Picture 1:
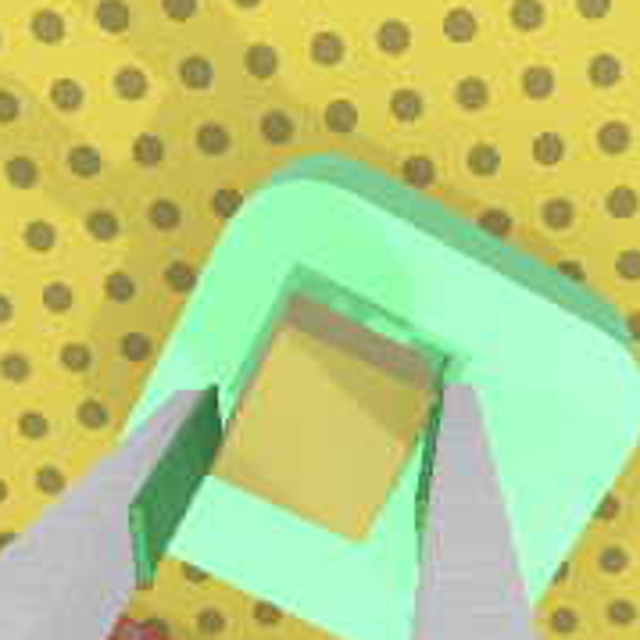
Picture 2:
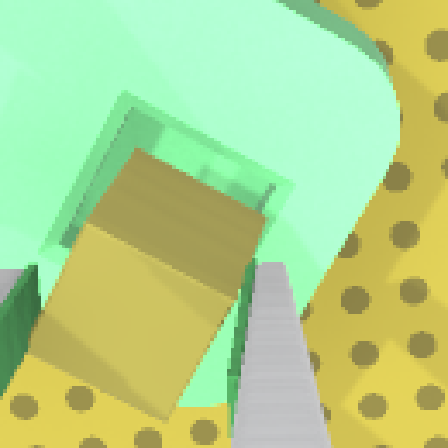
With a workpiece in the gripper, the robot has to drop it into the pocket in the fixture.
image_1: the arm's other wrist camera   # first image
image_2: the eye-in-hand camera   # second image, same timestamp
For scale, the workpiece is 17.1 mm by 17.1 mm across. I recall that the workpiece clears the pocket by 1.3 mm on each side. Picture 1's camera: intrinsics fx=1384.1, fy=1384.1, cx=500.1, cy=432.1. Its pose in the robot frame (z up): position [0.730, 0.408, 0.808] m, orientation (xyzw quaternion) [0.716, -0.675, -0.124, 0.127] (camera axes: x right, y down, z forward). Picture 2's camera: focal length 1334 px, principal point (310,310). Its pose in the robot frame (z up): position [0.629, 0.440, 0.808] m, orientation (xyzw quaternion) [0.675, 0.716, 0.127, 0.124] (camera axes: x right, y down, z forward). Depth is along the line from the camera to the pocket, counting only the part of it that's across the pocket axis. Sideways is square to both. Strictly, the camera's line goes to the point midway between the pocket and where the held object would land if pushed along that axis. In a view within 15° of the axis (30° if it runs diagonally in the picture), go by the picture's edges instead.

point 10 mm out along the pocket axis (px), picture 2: (155,244)
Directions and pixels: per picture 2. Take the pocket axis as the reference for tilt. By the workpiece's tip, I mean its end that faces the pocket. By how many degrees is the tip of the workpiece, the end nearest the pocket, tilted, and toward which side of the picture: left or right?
4° to the right
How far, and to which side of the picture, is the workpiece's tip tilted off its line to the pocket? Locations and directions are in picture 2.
4° to the right
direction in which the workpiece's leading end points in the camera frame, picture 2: [0.12, -0.45, 0.89]
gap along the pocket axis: 3.3 mm
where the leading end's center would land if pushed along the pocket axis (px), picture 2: (175,231)
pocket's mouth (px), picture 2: (165,219)
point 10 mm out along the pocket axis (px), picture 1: (329,420)
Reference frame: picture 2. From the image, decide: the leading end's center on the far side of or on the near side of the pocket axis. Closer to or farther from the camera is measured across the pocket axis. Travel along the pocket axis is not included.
far side
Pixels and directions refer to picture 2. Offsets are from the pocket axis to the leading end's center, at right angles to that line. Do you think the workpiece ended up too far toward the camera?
No
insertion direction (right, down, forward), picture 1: [0.01, -0.35, 0.94]
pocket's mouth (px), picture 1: (339,391)
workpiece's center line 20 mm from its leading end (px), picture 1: (323,430)
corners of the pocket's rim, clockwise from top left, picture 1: (302,280), (453,361), (375,496), (228,421)
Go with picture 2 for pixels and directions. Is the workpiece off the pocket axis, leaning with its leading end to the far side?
no
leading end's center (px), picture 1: (326,388)
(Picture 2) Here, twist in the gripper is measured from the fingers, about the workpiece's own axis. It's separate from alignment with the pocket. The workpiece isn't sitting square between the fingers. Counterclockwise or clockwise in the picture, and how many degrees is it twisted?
Clockwise, 29°
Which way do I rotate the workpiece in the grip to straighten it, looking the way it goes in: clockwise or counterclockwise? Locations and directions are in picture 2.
counterclockwise
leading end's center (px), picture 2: (172,239)
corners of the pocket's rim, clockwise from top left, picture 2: (129,109), (276,189), (199,323), (56,248)
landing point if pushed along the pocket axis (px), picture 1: (329,379)
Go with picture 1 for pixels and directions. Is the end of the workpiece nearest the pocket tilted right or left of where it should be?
left
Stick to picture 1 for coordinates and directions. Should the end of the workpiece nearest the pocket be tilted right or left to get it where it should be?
right
